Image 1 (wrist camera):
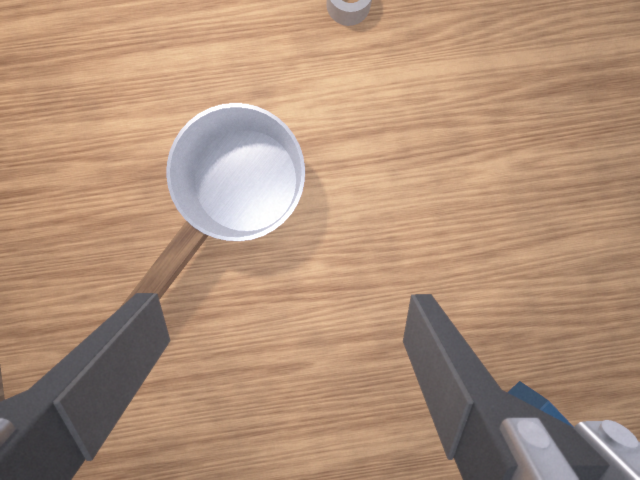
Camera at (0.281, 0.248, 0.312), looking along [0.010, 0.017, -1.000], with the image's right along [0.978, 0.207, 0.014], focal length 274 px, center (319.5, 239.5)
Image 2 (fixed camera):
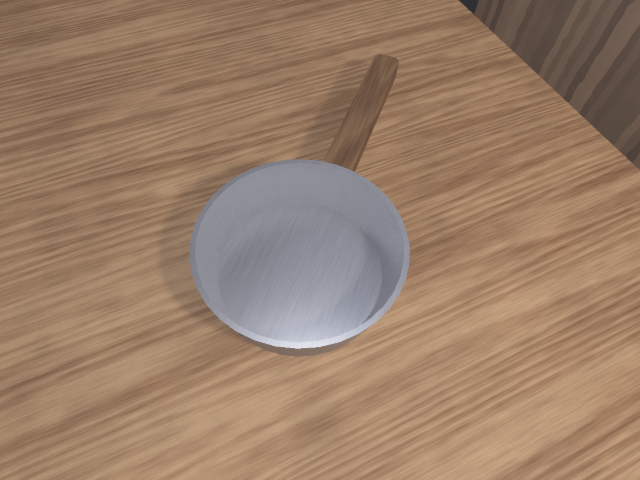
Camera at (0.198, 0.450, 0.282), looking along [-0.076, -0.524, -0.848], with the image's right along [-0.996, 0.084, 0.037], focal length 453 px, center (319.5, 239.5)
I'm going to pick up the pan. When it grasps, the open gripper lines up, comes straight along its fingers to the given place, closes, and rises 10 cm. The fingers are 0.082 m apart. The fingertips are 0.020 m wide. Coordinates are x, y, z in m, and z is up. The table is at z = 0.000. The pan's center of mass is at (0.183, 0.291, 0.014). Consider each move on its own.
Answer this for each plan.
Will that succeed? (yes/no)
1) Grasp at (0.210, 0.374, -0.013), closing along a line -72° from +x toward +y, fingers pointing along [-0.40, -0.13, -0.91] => no
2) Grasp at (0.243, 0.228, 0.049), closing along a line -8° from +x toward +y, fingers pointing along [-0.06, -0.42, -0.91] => no
